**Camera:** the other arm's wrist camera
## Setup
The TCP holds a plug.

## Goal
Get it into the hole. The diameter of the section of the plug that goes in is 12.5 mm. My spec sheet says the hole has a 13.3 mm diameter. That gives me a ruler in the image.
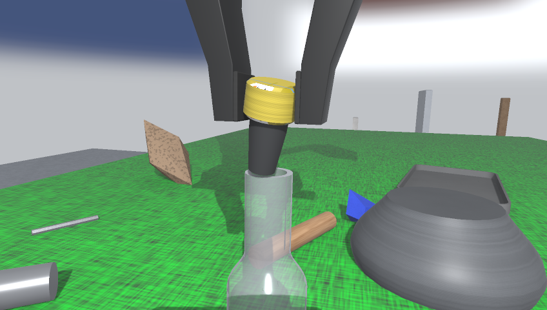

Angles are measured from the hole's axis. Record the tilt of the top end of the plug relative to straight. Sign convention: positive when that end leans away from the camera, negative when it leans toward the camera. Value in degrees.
-14°
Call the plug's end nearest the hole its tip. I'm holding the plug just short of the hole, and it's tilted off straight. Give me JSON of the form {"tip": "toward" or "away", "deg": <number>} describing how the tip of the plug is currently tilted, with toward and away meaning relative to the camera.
{"tip": "away", "deg": 14}
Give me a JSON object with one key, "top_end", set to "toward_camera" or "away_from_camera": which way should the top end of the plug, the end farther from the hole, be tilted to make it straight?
{"top_end": "away_from_camera"}
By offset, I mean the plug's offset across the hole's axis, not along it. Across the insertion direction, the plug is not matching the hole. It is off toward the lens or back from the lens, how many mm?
Toward the lens, 5.6 mm.
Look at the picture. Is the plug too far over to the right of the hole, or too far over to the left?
left
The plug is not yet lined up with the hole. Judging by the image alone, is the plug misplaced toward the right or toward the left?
Toward the left
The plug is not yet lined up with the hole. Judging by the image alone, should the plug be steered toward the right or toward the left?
Toward the right
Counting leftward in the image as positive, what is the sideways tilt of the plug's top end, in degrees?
-7°
